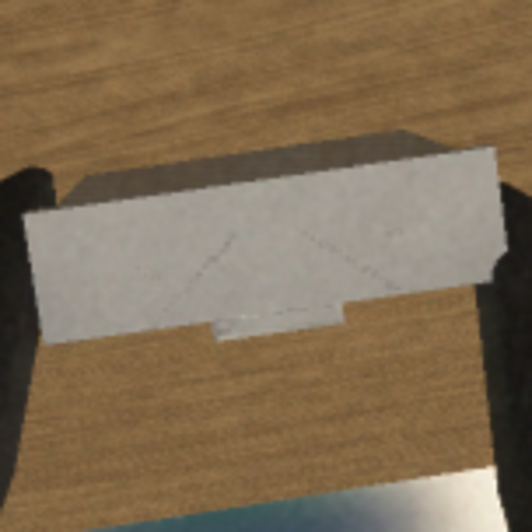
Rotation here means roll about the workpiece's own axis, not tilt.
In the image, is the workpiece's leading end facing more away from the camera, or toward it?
Away
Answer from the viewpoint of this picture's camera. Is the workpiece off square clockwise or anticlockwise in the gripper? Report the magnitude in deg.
Anticlockwise, 10 degrees
